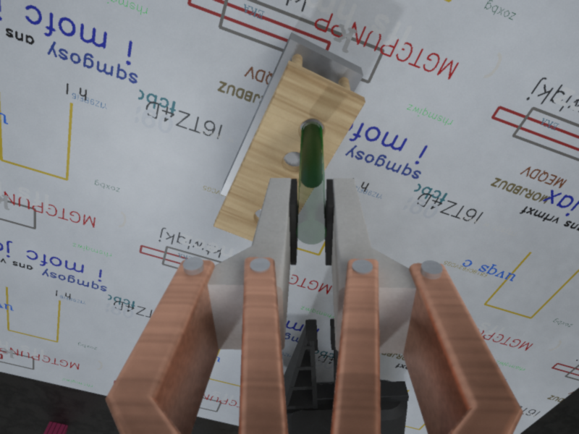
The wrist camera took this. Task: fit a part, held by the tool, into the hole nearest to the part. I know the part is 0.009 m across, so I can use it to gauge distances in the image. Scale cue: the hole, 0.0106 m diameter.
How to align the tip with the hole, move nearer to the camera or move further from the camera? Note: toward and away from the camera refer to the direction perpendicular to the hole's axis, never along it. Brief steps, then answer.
Tip at (311, 130), hole at (311, 130)
Gap along the axis ≈ 6.6 mm
Pushed straight in, it lands at (312, 124)
Its miss has a component of 6.8 px nearer to the camera
Scale that way ≈ 2.15 px/mm
Offset = 6.8 / 2.15 = 3.2 mm
So: Further
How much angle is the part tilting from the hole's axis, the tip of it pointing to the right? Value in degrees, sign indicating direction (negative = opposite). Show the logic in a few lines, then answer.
Tip at (311, 130)
50 mm back along its center line: (311, 194)
If it were straight, that would be at (311, 195)
The difference has a component of 0.4 px to the right
At about 3.04 px/mm, that's 0.4 / 3.04 = 0.1 mm
Its rear end leans asin(0.1 / 50) = 0° that way
So: 0
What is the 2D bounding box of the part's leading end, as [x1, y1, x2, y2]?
[302, 121, 321, 139]
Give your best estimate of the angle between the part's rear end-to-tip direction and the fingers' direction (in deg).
0 degrees
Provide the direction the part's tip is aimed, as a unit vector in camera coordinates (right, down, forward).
[0.04, -0.58, 0.81]
